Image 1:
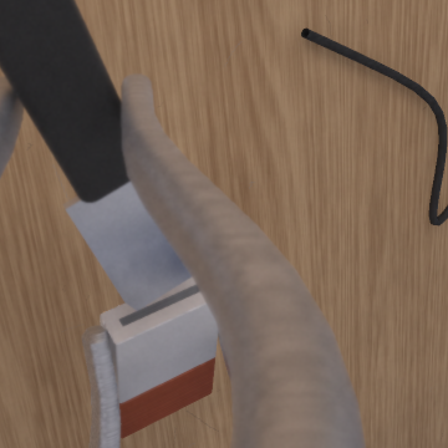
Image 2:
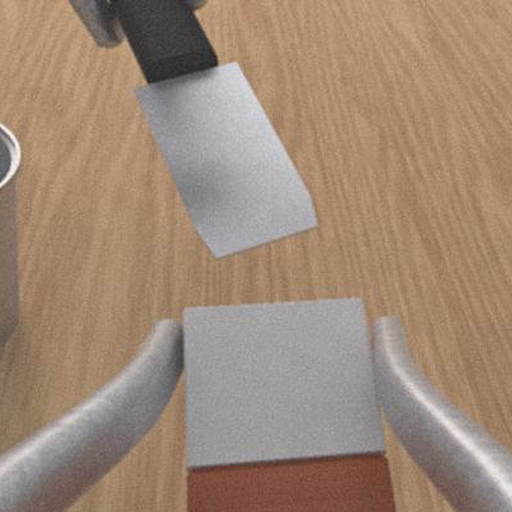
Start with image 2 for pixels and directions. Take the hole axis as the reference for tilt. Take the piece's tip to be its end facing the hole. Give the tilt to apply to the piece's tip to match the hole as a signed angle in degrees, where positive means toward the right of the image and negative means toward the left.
-17°

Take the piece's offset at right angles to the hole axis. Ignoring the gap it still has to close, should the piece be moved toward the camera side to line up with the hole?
No
